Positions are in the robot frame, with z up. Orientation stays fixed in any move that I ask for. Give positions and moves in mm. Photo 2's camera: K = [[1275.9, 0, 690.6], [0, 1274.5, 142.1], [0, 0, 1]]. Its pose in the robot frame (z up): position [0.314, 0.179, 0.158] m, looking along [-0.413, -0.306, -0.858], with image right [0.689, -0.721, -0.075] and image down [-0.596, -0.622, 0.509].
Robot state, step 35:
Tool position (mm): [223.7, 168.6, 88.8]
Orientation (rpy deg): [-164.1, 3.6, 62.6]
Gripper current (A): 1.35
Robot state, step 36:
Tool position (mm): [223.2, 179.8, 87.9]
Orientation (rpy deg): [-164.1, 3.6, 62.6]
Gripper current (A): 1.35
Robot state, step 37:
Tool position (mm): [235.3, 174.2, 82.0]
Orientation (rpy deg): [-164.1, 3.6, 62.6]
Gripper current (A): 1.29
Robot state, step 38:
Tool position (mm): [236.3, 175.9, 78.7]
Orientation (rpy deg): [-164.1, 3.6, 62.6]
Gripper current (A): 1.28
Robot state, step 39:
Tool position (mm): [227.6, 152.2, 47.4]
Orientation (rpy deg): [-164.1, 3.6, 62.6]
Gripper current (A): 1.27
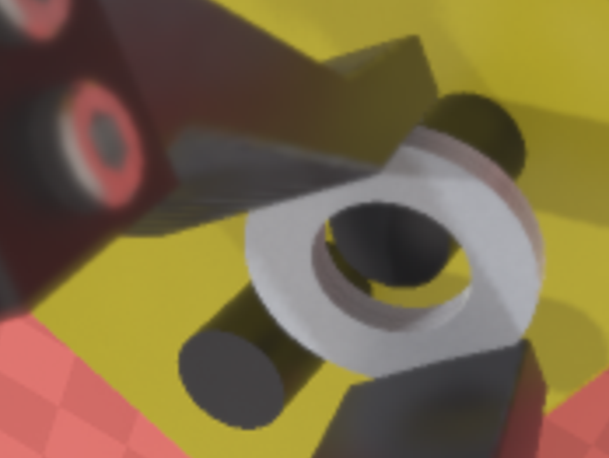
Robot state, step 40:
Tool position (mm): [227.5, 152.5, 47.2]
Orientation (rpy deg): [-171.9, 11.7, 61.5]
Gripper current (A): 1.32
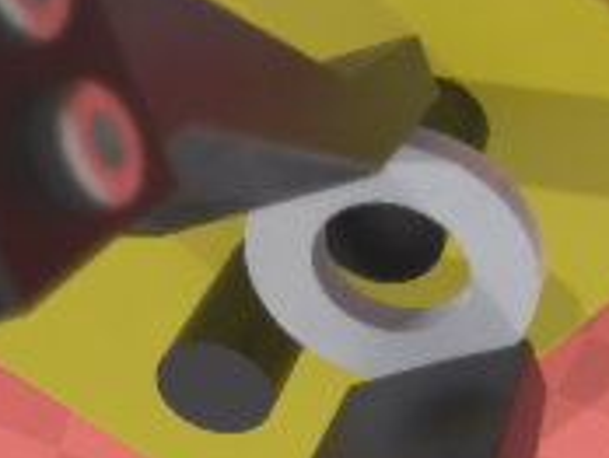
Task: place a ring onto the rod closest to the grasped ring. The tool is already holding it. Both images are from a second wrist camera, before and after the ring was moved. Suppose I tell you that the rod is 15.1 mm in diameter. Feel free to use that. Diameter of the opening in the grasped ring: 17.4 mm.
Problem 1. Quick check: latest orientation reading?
[-171.9, 11.7, 61.5]
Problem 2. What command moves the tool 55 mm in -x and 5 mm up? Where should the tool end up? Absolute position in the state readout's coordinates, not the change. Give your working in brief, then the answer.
Now at [227.5, 152.5, 47.2]
Move by [-55.0, 0.0, 5.0]
x: 227.5 - 55.0 = 172.5
y: 152.5 + 0.0 = 152.5
z: 47.2 + 5.0 = 52.2
Answer: [172.5, 152.5, 52.2]
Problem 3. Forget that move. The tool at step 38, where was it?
[236.3, 175.9, 78.7]
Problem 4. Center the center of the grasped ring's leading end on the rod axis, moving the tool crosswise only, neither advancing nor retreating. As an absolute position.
[223.5, 154.4, 47.2]
